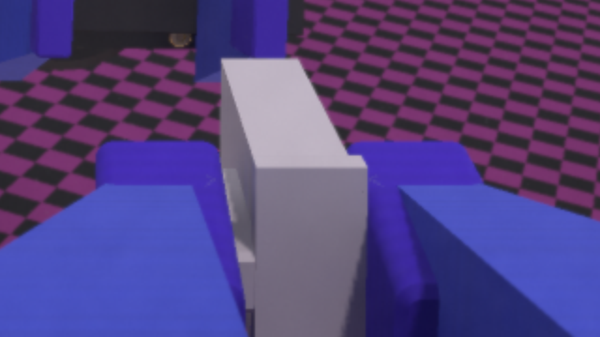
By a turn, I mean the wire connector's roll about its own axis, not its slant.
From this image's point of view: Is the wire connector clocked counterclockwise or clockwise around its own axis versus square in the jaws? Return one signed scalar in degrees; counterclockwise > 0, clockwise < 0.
0
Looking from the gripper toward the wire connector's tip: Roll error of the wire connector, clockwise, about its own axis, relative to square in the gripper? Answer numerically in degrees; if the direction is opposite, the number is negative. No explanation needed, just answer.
0
